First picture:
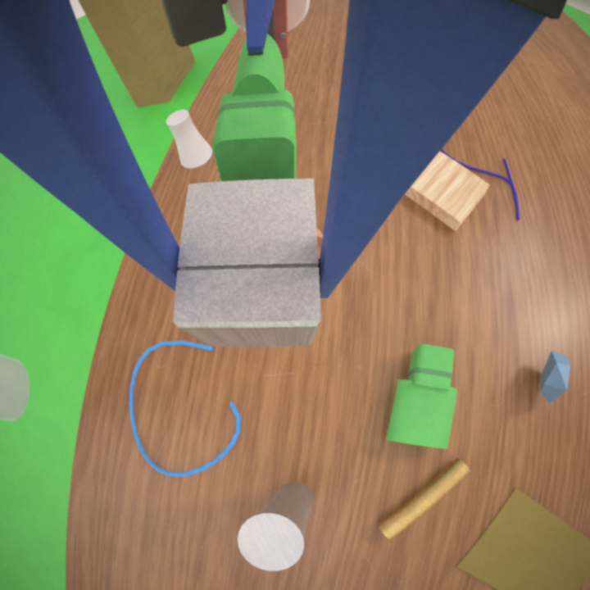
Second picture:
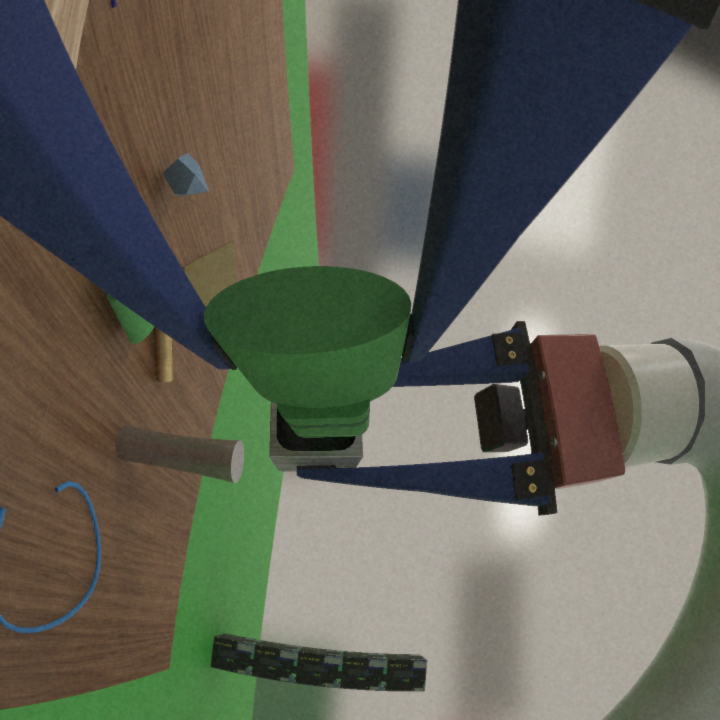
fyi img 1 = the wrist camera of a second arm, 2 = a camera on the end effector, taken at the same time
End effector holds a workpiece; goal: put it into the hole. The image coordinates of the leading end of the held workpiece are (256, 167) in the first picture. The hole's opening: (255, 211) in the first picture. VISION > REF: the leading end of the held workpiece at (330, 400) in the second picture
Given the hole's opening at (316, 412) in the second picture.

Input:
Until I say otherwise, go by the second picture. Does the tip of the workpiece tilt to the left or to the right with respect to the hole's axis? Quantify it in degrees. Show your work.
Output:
Tip at (330, 400)
50 mm back along its center line: (315, 346)
If it were straight, that would be at (337, 343)
The difference has a component of 22.3 px to the left
At about 3.79 px/mm, that's 22.3 / 3.79 = 5.9 mm
Its tail end leans asin(5.9 / 50) = 7° that way, so its tip points to the right
So: right, 7°
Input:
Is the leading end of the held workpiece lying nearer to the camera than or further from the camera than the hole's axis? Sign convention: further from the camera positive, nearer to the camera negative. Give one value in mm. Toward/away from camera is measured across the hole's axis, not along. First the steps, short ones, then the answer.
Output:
The second picture: tip at (330, 400), hole at (316, 412)
The first picture: tip at (256, 167), hole at (255, 211)
Let g be the gap along the axis, d the offset away from the second picture's camera, and s the offset to the right in the second picture
s ≈ 5.4 mm
In the second picture it looks 4.4 mm out along the axis: 0.27 g + 0.96 d - 0.06 s = 4.4
In the first picture it looks 16.0 mm out along the axis: 0.86 g + 0.1 d + 0.51 s = 16.0
Solving: g = 15.3 mm, d = 0.6 mm
So: 0.6
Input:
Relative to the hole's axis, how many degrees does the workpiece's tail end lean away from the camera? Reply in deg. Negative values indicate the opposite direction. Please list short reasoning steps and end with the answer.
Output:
If it were straight, the workpiece would be seen about 18° from end-on
It's seen about 17° from end-on
Its tail end leans 18 - 17 = 1° nearer to the camera, so its tip points further from the camera
So: -1
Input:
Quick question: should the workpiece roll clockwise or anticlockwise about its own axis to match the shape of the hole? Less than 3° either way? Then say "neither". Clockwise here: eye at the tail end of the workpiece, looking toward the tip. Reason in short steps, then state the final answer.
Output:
Across its tip, its midline runs from (295, 401) to (366, 399)
Matched to the hole, that would run from (295, 401) to (366, 399)
So it's rolled about 0°
So: neither
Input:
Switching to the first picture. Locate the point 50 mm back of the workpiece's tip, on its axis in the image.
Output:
(260, 93)
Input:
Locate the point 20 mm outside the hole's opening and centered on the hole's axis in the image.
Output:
(257, 166)
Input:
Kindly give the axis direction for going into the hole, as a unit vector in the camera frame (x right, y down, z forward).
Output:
[0.02, 0.96, -0.29]
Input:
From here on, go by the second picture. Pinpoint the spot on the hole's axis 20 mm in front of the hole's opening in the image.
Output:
(316, 397)
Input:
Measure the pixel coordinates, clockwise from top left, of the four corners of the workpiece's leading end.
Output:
(295, 368), (364, 365), (367, 434), (294, 436)
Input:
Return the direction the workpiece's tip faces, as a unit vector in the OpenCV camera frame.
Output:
[0.03, 0.39, 0.92]
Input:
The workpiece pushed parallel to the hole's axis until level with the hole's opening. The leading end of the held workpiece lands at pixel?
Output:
(329, 411)
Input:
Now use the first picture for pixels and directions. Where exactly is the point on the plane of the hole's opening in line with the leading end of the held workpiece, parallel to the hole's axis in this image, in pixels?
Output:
(254, 202)
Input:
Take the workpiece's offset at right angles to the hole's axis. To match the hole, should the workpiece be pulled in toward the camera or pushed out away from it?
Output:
Pushed out
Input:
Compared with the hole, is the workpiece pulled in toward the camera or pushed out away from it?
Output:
Pulled in
